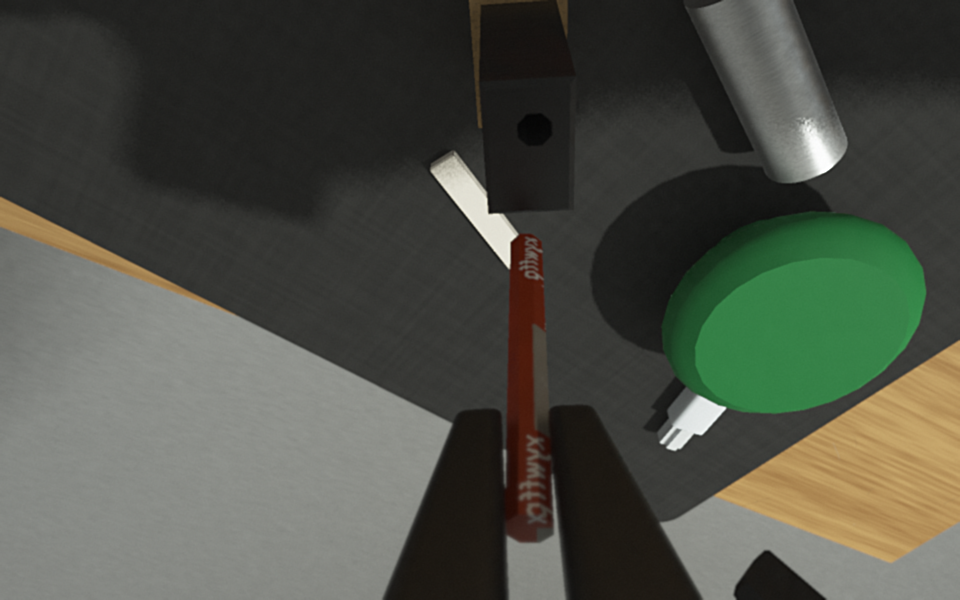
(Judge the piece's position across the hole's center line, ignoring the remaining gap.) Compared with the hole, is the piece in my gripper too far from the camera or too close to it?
It's too far from the camera.
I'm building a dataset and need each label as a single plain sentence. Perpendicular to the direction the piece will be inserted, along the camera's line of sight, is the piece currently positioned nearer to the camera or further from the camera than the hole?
It is positioned further from the camera.
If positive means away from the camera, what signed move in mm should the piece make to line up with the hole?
-25.5 mm
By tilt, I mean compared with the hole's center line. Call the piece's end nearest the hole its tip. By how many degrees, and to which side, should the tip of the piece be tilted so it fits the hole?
2.1° to the left
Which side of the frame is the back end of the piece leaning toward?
Left
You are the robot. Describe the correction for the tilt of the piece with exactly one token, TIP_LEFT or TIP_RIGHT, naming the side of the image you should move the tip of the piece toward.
TIP_LEFT
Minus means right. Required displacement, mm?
-4.3 mm
